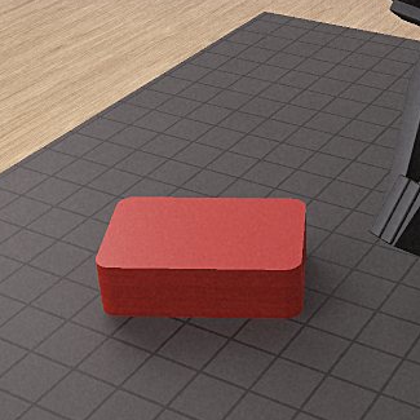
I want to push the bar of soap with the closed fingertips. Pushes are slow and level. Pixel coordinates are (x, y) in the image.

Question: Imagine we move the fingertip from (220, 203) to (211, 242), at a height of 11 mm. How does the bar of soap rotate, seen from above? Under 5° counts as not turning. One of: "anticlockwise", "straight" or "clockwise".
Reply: straight
